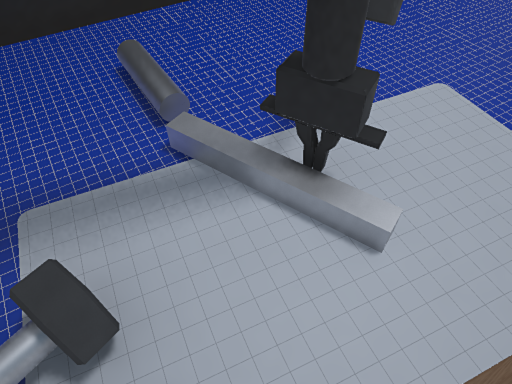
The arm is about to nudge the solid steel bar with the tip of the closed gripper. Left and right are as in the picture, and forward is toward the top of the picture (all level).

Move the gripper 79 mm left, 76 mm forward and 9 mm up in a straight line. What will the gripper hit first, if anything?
Nothing
